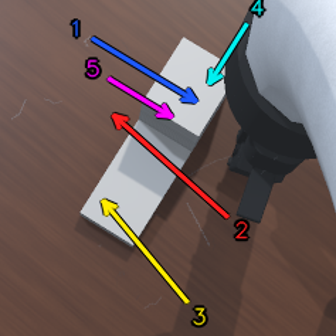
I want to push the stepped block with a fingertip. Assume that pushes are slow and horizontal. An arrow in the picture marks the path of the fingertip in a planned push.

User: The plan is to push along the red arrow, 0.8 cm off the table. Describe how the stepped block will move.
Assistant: It slides, and turns clockwise by about 50° (seen from above).
